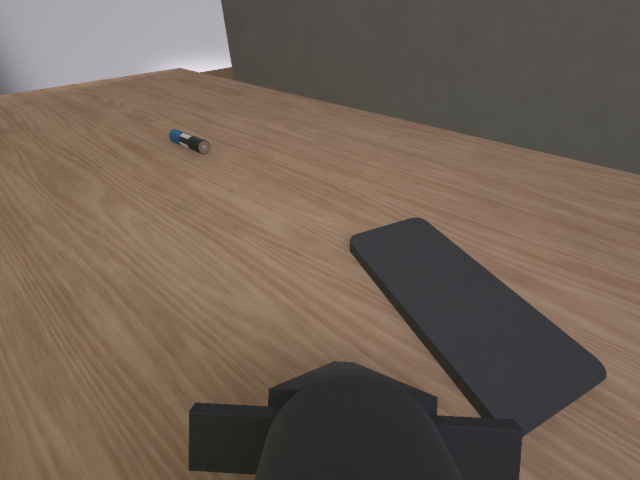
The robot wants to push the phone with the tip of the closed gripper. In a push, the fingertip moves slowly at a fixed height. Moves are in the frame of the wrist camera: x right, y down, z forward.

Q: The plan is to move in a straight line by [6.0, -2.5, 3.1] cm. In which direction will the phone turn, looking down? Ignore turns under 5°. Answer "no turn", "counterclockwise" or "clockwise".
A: no turn
